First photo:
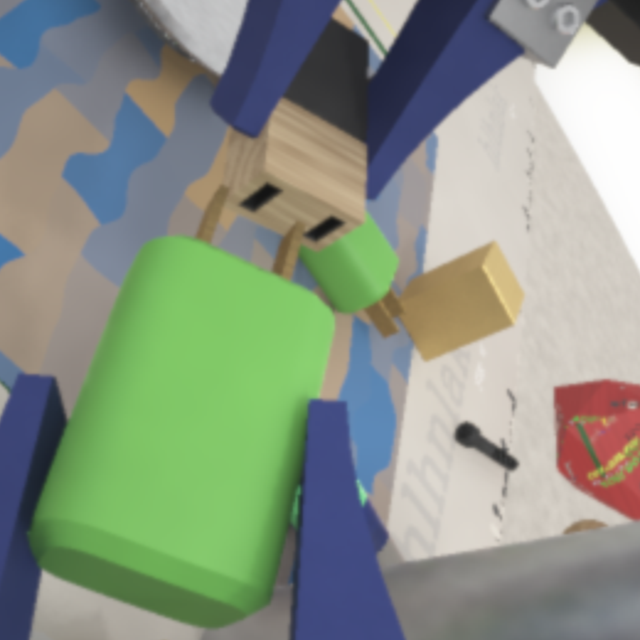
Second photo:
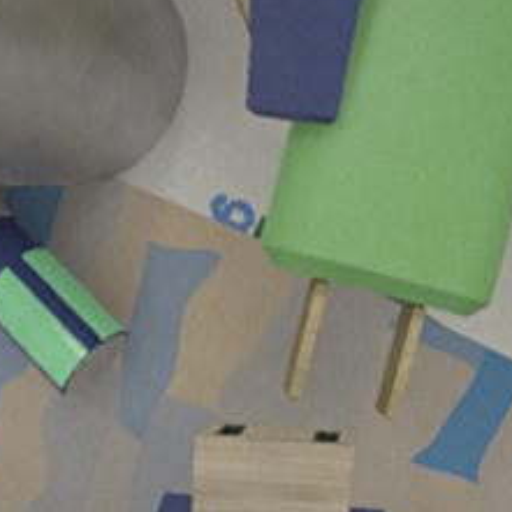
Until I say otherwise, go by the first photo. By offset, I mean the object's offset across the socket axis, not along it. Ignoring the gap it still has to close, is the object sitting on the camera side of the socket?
Yes
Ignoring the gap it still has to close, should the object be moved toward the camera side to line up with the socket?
No
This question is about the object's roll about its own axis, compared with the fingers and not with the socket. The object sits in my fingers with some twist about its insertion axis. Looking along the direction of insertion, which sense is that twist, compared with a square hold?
Clockwise
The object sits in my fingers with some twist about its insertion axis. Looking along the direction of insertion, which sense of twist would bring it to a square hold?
Counterclockwise
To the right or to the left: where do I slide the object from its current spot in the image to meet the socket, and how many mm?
To the right, 5.6 mm
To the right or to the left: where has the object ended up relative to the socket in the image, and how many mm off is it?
To the left, 5.6 mm
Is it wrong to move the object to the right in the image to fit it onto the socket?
No
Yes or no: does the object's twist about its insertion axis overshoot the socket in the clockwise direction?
No
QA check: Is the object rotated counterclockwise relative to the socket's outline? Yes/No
Yes
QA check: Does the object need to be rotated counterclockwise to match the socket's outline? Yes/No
No
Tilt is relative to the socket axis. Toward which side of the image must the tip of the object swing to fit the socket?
Left
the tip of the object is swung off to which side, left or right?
right
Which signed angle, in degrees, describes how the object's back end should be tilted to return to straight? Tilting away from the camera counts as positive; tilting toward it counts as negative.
+6°
